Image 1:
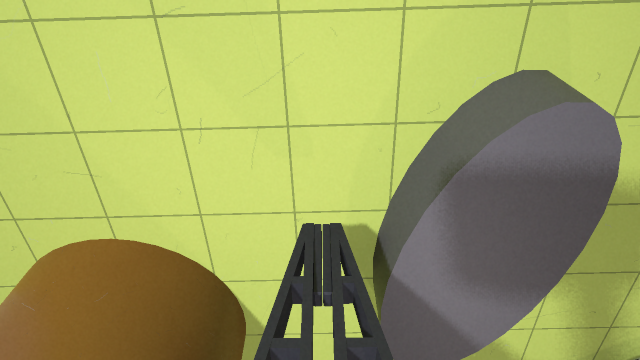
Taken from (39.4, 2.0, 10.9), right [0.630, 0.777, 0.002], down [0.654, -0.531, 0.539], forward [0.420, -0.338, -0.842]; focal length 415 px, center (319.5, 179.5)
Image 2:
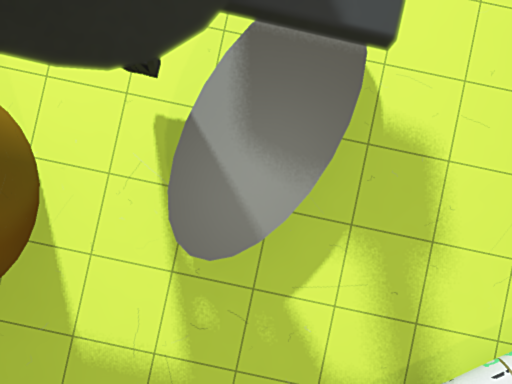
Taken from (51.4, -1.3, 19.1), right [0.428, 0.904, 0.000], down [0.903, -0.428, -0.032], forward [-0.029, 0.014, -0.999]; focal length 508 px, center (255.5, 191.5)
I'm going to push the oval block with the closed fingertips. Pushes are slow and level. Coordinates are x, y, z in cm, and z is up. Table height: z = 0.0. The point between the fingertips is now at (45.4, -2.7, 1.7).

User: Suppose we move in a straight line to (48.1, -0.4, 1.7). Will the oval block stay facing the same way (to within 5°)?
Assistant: Yes
